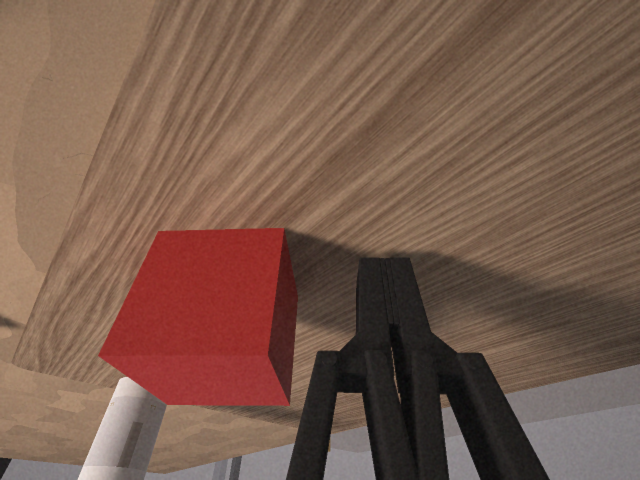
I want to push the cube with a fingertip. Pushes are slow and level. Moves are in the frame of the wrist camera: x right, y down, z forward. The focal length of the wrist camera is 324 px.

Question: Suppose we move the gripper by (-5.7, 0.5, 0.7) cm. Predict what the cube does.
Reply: It slides along with almost no turn.

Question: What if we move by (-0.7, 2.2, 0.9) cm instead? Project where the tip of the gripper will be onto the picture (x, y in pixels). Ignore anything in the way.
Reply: (363, 320)

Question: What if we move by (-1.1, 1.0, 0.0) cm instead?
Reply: (355, 296)

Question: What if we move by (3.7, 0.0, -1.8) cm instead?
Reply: (494, 276)
